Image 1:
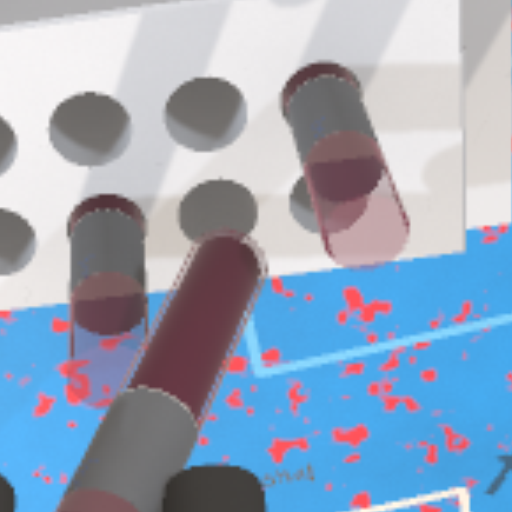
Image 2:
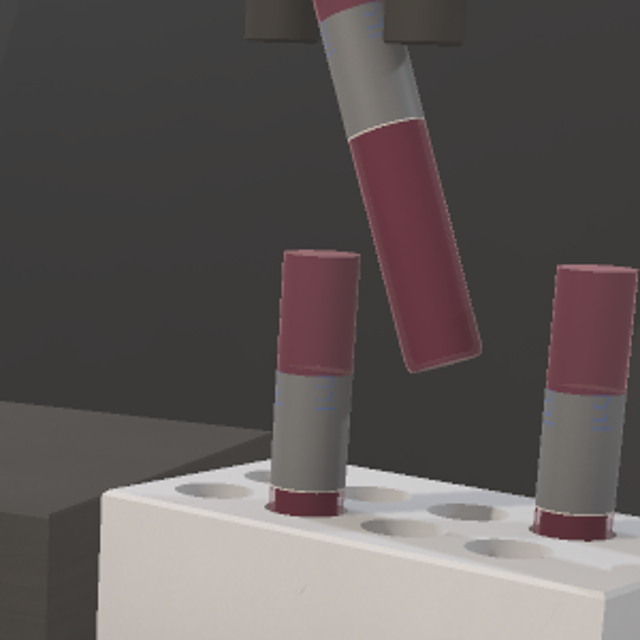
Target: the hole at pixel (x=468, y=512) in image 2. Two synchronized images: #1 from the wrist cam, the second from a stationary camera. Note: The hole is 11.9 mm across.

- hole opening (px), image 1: [206, 114]
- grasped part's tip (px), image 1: [231, 258]
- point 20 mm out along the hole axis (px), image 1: [217, 184]
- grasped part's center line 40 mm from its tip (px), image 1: [132, 467]
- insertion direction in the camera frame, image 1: [0.00, -0.51, 0.86]
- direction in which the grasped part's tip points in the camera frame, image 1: [0.35, -0.55, 0.76]
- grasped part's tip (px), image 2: [445, 364]
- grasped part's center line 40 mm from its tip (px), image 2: [373, 78]
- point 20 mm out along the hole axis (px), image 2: [480, 372]
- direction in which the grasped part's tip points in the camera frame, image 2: [0.25, 0.97, 0.03]
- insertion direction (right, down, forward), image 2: [-0.03, 0.97, 0.25]
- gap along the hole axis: 22.1 mm
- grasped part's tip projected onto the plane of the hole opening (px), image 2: [433, 522]
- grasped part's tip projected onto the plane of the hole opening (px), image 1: [217, 176]
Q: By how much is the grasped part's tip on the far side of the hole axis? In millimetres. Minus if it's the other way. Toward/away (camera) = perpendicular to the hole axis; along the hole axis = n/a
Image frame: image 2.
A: -8.9
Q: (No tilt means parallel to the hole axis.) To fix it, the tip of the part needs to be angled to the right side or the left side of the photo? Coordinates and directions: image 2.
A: It needs to be angled to the left side.
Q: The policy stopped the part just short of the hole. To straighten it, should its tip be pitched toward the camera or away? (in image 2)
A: Its tip should be pitched away from the camera.
